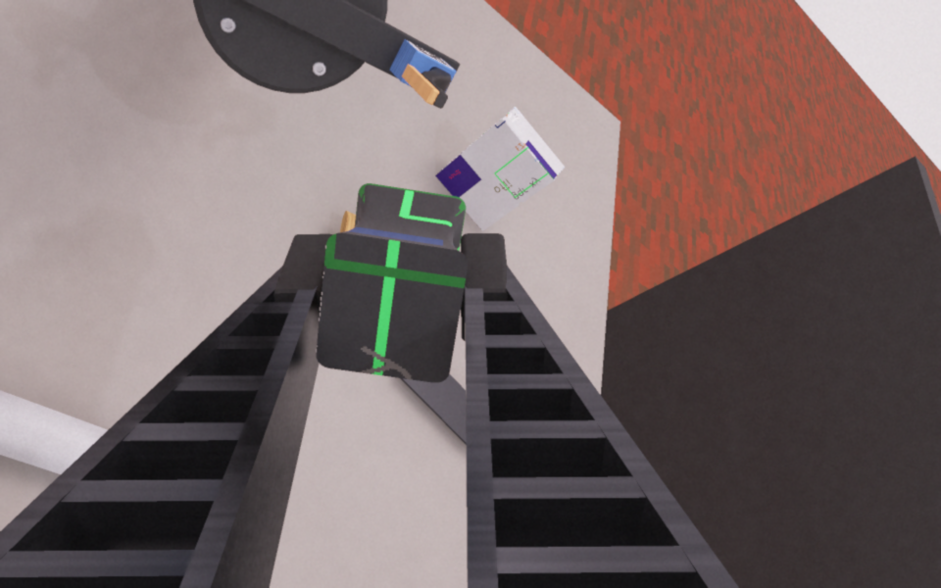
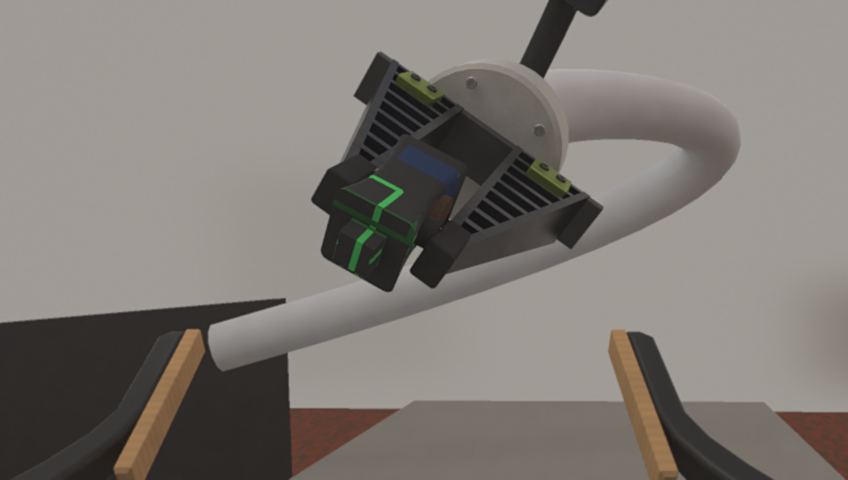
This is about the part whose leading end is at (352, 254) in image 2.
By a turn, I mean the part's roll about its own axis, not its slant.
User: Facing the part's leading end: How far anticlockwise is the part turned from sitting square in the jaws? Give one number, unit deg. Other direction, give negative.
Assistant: 9

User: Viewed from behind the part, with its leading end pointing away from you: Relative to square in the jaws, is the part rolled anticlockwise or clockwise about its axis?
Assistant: clockwise
